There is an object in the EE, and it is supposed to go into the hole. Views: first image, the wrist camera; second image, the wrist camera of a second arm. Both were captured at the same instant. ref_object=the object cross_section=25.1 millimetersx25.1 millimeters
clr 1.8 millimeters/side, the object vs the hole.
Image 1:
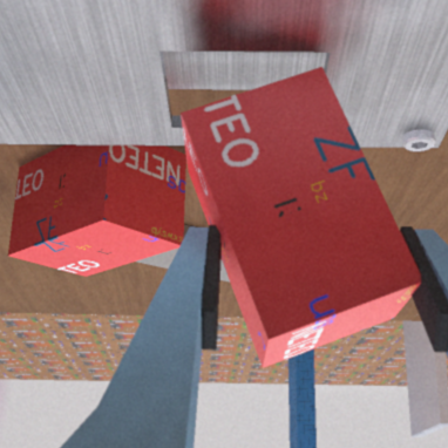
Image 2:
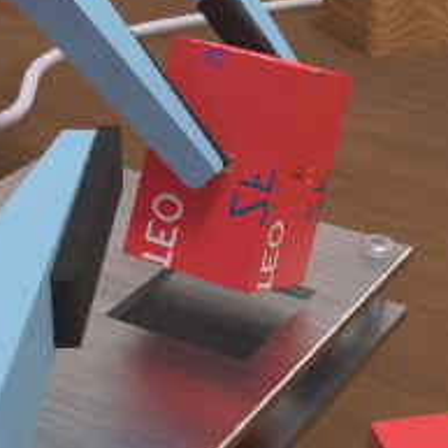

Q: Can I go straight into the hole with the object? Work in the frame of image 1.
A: Not yet. Tilt the object's tail end 21 deg left, pivoting on its tip. Move the object 1.2 mm left. Then guide it straight in.

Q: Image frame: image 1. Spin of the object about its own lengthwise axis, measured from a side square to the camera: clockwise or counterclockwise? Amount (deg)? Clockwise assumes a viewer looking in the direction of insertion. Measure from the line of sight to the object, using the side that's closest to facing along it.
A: Clockwise, 11 deg
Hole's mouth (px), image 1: (244, 93)
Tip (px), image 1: (250, 122)
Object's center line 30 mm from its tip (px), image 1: (314, 274)
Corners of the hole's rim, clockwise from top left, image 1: (159, 51), (330, 52), (315, 129), (171, 128)
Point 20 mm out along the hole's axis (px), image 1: (243, 194)
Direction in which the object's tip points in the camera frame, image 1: [-0.35, -0.86, 0.36]
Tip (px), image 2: (214, 268)
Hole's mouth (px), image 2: (213, 302)
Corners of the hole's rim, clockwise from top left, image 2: (103, 315), (185, 251), (317, 290), (245, 361)
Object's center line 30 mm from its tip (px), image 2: (253, 107)
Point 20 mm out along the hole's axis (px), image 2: (217, 203)
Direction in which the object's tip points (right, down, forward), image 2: [-0.23, 0.97, 0.00]
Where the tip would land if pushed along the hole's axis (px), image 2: (213, 299)
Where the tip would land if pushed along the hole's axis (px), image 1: (250, 91)

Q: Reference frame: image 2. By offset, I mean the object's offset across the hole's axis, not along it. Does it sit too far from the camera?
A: Yes.

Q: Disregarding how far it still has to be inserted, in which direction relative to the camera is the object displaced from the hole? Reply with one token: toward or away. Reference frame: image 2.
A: away
